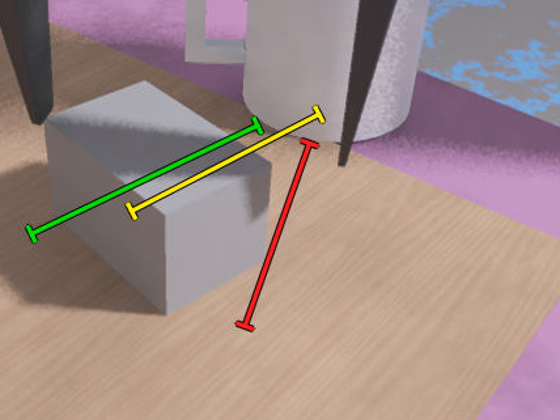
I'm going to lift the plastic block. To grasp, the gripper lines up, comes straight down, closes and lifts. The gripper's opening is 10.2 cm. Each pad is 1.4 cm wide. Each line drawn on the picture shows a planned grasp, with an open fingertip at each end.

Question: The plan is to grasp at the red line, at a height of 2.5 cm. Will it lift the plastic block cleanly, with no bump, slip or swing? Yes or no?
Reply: No
